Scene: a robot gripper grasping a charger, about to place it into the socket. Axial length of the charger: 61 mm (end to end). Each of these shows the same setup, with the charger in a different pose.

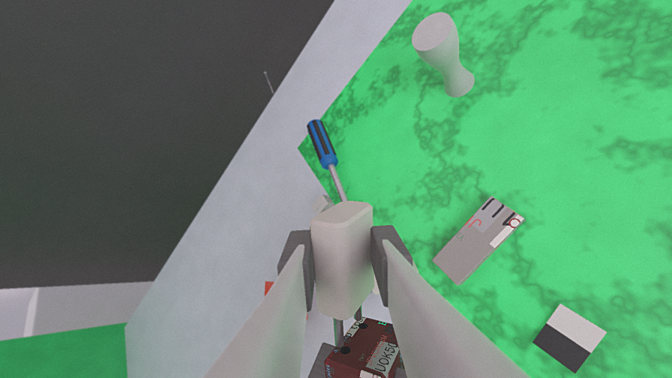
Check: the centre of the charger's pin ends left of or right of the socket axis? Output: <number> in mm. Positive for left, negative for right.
2.3
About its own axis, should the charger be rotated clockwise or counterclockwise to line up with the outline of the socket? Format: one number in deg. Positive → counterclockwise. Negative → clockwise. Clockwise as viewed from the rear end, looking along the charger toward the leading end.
0
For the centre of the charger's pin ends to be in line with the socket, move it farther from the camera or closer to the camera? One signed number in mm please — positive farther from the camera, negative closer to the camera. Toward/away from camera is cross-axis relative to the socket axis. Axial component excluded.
-0.4
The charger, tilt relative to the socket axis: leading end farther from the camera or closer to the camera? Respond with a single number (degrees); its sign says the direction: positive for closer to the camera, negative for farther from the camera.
-6

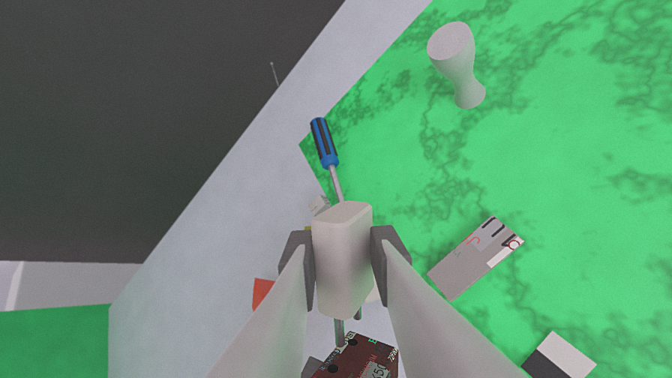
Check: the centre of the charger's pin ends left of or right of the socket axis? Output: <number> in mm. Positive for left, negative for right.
-2.9
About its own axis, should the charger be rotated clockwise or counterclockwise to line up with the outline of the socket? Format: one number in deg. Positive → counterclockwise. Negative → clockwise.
-2
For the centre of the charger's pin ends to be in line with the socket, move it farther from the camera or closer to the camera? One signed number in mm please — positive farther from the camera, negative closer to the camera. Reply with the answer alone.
-5.5
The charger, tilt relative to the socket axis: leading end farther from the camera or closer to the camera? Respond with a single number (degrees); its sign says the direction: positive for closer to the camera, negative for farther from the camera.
-5

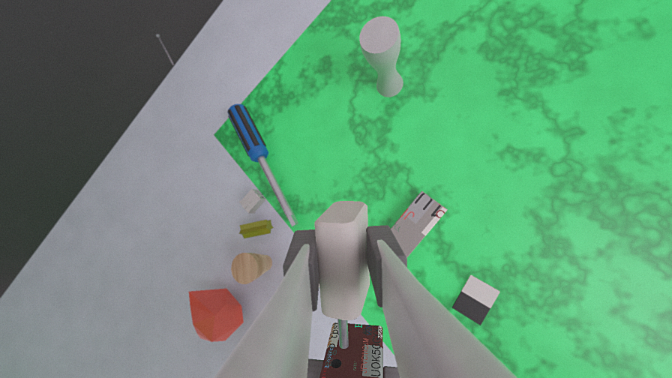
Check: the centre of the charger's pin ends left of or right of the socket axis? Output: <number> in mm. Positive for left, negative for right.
-5.2
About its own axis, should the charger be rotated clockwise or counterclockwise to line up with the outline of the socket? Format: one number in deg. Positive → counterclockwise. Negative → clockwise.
7
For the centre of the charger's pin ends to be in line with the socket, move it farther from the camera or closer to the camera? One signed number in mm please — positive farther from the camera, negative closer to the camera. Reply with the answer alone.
0.8
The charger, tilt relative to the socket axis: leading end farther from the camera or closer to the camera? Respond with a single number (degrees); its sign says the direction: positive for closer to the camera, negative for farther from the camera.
0

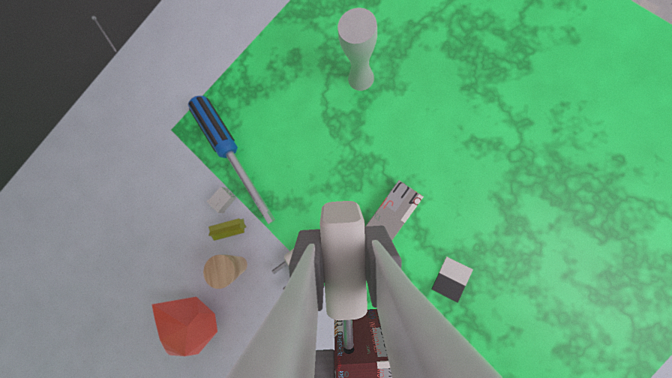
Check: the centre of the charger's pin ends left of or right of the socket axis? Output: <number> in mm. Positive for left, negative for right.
0.0
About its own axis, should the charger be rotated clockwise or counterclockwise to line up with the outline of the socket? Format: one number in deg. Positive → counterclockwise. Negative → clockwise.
0
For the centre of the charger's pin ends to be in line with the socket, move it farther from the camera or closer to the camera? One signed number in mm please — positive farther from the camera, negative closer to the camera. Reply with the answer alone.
0.0
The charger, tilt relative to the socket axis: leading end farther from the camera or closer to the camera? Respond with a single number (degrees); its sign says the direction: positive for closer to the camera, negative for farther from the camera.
0

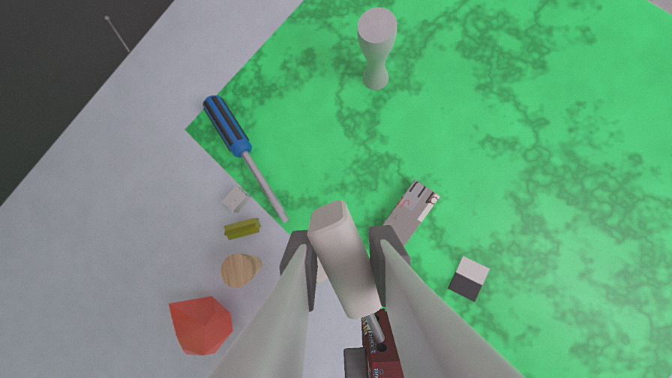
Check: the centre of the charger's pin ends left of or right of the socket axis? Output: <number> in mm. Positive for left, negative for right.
0.2
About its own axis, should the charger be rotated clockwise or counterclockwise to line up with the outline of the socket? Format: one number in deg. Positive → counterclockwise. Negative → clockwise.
0
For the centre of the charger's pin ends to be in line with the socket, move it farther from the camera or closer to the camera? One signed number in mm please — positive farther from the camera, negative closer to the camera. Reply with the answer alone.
0.0
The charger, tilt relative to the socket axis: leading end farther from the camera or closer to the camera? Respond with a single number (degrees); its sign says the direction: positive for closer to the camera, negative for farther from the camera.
-3

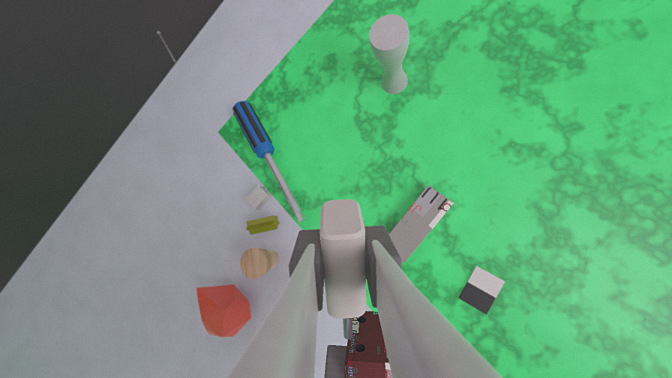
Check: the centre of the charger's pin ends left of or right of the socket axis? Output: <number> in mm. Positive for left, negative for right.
6.8
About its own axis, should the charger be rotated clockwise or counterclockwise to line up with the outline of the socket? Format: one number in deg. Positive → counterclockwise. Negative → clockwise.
-9
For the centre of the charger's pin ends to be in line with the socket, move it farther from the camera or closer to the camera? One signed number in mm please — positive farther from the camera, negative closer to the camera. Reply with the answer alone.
-1.5
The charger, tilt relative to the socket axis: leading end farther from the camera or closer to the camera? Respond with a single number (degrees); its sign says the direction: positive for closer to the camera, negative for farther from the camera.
-10

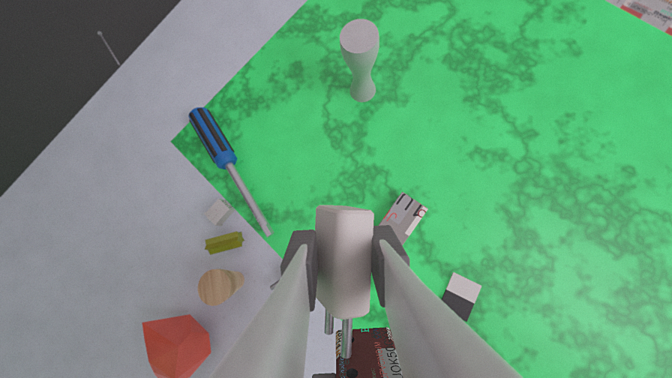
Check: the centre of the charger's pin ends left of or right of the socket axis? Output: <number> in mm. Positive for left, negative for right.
5.9
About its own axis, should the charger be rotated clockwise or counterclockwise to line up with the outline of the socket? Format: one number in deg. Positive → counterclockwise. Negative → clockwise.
-23
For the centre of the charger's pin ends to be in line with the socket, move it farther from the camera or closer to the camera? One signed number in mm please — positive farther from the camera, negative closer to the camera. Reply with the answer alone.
-2.0
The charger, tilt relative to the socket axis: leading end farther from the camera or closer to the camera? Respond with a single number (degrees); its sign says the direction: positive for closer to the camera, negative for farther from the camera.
10

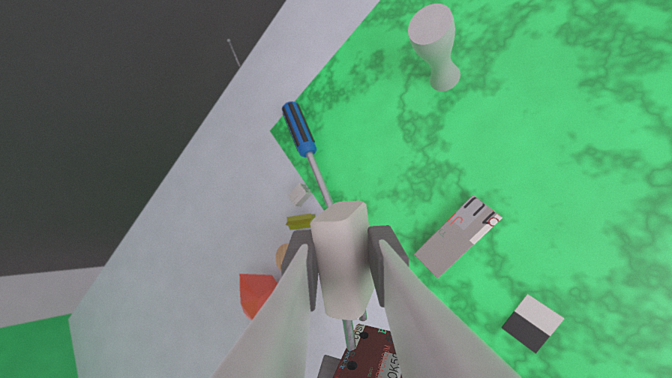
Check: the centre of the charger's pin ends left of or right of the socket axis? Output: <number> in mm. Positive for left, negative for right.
0.0
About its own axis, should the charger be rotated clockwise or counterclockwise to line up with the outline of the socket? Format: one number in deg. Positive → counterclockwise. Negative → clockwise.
-1
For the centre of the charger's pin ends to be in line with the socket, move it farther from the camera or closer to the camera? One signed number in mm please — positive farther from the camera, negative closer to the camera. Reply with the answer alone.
0.0
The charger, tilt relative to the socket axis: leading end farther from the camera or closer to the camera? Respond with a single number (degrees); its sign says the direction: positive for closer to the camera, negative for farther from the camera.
2
